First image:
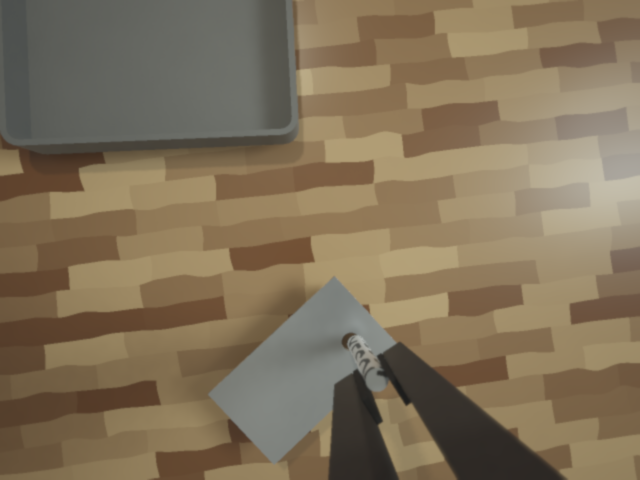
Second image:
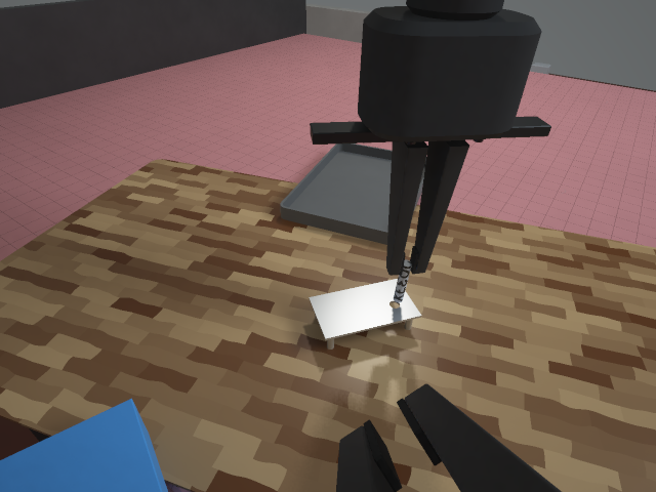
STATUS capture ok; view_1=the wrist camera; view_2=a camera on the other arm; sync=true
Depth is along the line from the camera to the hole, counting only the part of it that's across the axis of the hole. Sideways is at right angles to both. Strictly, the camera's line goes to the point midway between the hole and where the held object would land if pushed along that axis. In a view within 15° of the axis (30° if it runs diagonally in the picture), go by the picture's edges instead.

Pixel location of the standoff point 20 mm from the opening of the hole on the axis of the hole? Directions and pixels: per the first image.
(357, 360)

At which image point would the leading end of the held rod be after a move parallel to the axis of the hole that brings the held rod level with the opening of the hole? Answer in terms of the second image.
(397, 304)

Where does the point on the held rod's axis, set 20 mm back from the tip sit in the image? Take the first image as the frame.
(367, 362)

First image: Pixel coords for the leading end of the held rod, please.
(356, 344)

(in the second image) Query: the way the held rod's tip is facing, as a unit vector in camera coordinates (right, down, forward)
[-0.07, 0.79, 0.61]

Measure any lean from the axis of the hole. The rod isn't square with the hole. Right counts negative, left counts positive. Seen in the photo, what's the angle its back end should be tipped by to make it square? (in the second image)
3°

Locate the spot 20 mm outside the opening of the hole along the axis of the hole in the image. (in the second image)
(398, 283)

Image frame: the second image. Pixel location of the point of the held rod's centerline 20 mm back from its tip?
(403, 278)

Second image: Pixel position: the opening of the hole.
(394, 304)

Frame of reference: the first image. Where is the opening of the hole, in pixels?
(350, 341)

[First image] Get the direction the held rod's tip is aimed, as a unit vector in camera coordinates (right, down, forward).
[-0.08, 0.03, 1.00]

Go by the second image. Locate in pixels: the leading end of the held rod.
(397, 299)

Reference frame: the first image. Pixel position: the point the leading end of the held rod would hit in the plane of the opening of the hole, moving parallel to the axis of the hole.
(354, 339)

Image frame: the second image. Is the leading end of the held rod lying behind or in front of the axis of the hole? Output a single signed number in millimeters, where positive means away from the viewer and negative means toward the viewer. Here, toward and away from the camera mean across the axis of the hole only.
0.5

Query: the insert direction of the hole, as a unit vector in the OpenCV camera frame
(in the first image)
[-0.04, 0.02, 1.00]
